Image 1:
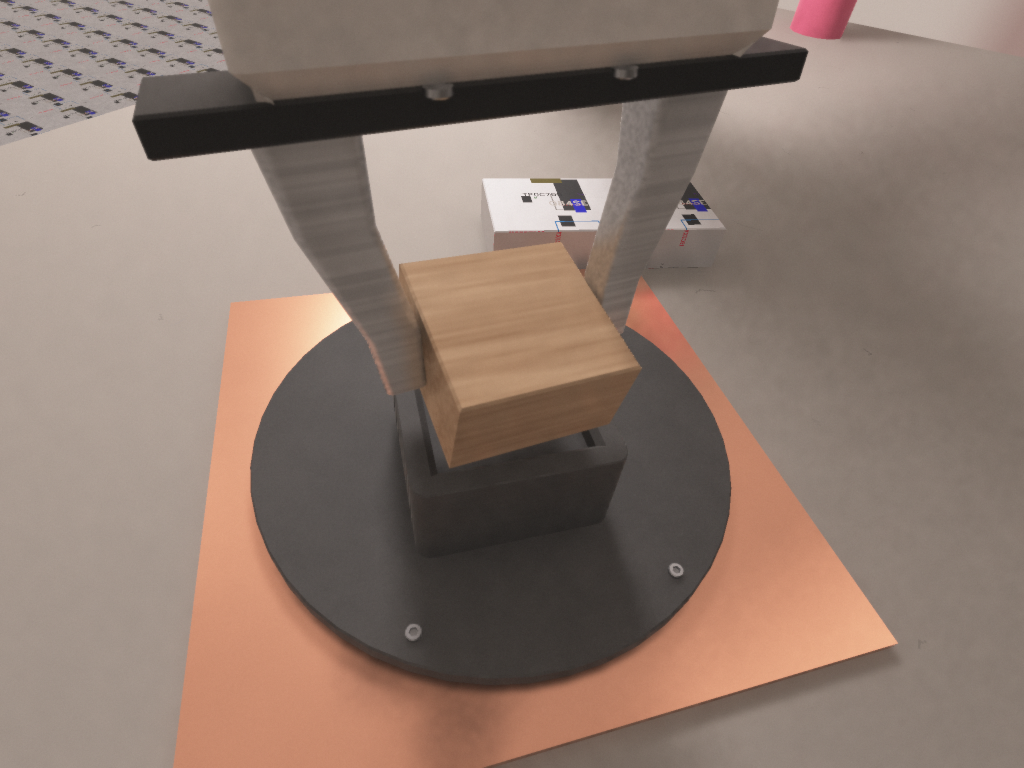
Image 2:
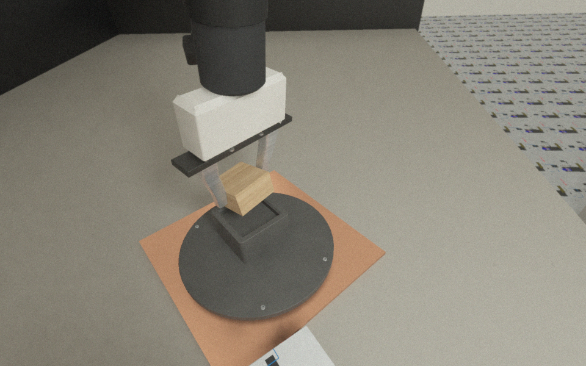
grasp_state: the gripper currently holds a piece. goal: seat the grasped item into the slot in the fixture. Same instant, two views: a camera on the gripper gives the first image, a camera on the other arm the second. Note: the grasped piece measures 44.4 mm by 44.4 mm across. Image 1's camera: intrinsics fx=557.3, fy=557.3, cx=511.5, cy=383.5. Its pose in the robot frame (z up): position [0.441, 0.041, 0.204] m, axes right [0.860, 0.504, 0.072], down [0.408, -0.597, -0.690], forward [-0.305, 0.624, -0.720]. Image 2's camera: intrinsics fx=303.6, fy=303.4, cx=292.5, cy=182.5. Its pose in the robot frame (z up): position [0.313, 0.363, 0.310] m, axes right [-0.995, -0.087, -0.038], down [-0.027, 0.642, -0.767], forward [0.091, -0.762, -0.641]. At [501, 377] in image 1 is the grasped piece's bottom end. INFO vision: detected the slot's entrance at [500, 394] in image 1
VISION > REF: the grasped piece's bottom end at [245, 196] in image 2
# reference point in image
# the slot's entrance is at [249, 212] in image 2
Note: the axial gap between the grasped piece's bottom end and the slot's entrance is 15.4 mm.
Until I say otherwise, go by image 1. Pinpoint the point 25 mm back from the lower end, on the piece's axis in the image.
[517, 314]
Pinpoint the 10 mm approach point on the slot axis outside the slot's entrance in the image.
[502, 371]
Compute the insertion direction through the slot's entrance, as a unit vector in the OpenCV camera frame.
[-0.07, 0.69, 0.72]
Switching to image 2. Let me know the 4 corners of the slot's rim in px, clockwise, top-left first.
[219, 211], [254, 191], [279, 213], [242, 235]
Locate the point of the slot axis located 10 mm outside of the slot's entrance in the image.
[247, 205]
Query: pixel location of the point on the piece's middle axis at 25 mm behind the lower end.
[238, 177]
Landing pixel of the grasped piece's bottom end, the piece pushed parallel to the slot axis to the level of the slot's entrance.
[247, 207]
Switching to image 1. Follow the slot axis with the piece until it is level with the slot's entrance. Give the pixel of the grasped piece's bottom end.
[497, 414]
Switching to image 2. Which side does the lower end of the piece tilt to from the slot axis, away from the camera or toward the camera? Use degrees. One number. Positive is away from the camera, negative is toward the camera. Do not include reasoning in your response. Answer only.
-6
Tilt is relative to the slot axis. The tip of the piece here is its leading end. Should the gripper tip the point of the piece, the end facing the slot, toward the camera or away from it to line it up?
Away from it
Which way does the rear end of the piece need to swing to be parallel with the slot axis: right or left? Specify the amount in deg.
Right, 7°
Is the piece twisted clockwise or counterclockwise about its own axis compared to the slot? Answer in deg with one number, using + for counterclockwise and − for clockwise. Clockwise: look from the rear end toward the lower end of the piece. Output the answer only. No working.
9
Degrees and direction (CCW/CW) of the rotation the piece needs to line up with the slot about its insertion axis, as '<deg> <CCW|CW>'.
9 CW
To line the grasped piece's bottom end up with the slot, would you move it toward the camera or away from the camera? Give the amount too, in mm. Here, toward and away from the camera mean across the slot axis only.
Toward, 7.7 mm
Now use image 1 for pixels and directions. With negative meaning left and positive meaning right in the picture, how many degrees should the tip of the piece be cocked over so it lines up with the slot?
6°
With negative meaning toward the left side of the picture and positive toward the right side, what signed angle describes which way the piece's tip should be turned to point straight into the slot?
+6°
